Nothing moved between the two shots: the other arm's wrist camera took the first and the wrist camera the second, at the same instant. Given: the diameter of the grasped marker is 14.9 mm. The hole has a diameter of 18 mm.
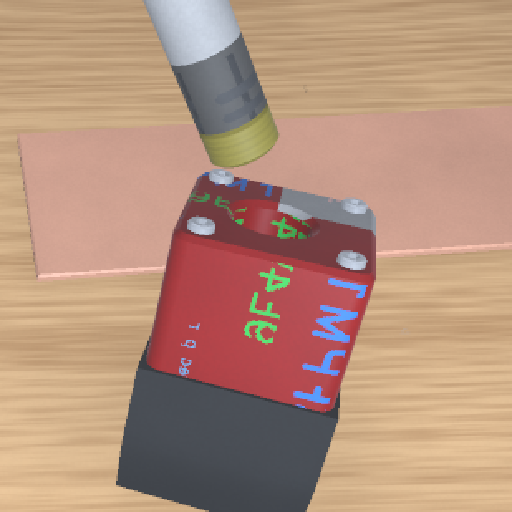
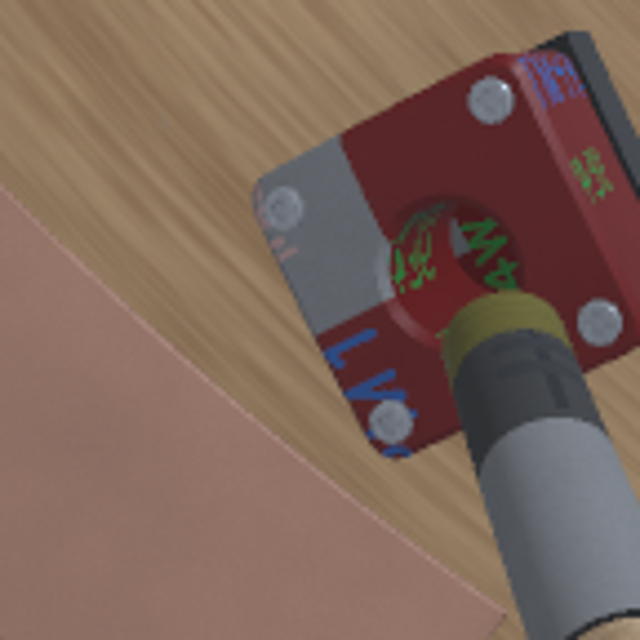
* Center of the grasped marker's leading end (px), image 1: (245,150)
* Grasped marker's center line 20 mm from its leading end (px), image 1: (211,65)
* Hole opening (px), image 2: (449,273)
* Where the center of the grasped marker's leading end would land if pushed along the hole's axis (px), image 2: (531,311)
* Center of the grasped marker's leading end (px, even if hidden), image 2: (501,339)
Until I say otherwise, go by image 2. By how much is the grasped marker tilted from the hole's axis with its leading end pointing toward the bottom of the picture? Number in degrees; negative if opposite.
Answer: -23
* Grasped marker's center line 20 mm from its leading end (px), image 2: (539,448)
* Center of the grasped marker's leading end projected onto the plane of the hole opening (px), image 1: (228,221)
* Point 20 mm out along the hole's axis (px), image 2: (402,303)
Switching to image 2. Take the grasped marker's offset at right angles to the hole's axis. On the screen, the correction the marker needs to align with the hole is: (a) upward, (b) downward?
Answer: (a) upward
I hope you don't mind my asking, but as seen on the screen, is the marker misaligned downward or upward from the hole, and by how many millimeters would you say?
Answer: Downward, 5 mm
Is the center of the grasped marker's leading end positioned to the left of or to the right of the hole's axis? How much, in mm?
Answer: Right, 11 mm
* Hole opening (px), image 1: (273,218)
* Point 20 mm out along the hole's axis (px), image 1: (296,131)
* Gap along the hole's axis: 16 mm
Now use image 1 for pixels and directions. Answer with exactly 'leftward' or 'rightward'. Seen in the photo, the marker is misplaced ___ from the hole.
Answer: leftward
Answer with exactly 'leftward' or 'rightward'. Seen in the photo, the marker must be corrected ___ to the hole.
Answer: rightward
